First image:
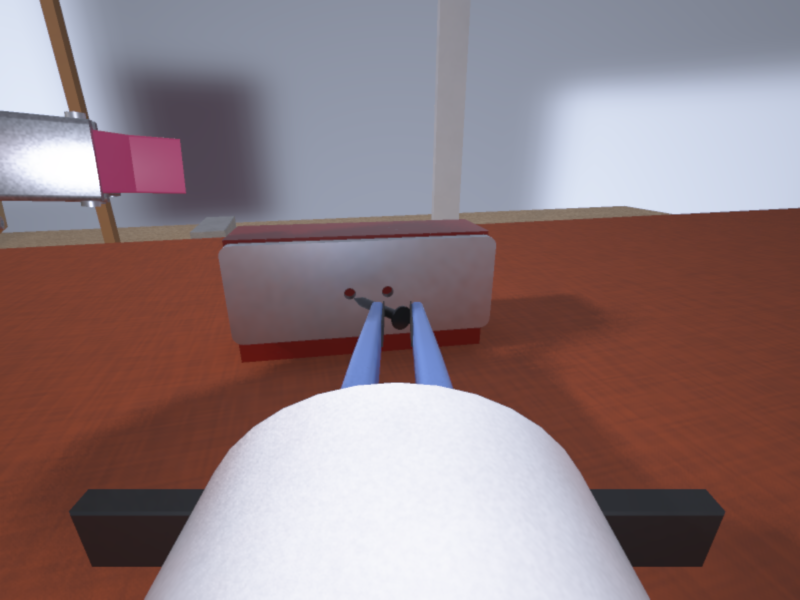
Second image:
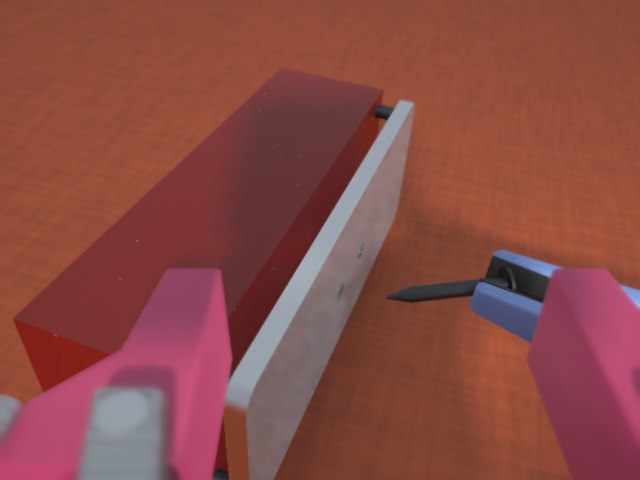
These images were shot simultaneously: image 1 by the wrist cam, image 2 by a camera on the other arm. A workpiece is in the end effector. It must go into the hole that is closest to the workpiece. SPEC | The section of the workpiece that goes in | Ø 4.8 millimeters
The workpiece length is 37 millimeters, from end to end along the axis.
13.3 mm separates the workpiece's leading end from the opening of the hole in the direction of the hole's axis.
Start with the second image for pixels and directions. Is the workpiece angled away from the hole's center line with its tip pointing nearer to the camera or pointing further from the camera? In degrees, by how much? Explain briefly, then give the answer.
If it were straight, the workpiece would be seen about 84° from end-on
It's seen about 103° from end-on
Its rear end leans 103 - 84 = 19° further from the camera, so its tip points nearer to the camera
Final answer: 19 degrees nearer

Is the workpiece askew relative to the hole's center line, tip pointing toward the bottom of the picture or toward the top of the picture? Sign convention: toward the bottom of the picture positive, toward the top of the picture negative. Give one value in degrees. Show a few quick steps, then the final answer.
Tip at (385, 297)
30 mm back along its center line: (484, 286)
If it were straight, that would be at (489, 328)
The difference has a component of 39.8 px toward the top of the picture
At about 3.48 px/mm, that's 39.8 / 3.48 = 11.4 mm
Its rear end leans asin(11.4 / 30) = 22° that way, so its tip points toward the bottom of the picture
Final answer: +22
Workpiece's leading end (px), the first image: (354, 298)
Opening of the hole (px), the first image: (349, 293)
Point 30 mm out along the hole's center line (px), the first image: (353, 315)
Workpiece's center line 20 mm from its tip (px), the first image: (378, 308)
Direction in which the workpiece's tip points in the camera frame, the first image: [-0.63, -0.23, 0.74]
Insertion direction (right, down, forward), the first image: [-0.17, -0.36, 0.92]
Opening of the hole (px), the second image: (340, 292)
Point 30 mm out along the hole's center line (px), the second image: (440, 322)
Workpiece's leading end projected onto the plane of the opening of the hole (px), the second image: (342, 284)
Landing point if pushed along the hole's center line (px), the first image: (352, 289)

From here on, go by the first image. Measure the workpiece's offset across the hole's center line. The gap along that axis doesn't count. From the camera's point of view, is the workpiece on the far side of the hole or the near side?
The near side

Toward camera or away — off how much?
1.9 mm toward the camera.
